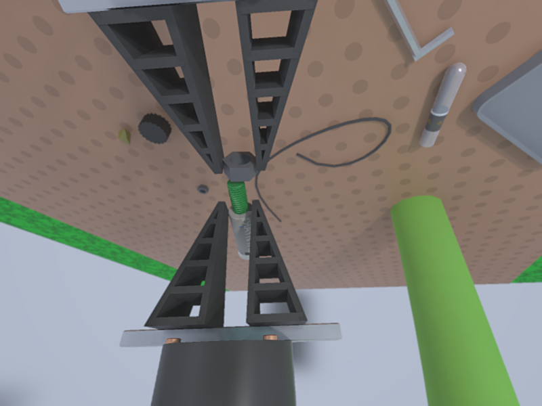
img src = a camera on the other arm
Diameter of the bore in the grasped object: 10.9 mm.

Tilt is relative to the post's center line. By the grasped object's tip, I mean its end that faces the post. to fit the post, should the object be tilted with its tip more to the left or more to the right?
right
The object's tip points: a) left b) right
a
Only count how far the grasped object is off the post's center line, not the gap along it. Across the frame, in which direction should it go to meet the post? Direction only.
left
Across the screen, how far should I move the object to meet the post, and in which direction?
4 mm to the left
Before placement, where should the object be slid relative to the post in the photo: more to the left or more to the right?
It should be slid more to the left.
